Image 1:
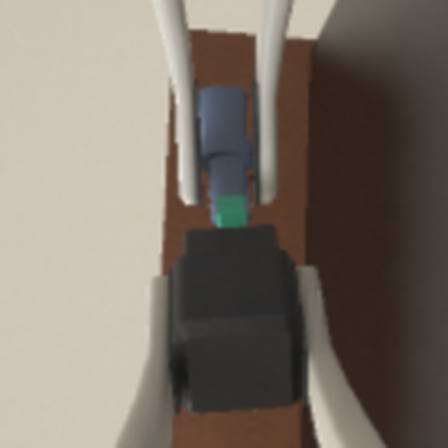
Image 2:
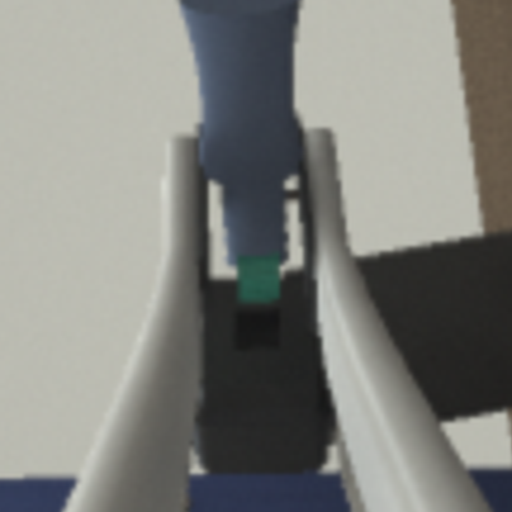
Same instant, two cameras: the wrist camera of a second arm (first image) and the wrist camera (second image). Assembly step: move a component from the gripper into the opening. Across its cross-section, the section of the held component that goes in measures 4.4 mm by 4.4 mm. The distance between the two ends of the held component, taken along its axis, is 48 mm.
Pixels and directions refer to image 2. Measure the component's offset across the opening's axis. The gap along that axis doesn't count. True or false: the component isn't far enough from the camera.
False

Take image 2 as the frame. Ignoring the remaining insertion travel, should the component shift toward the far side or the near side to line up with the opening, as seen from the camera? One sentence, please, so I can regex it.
It should shift toward the near side.
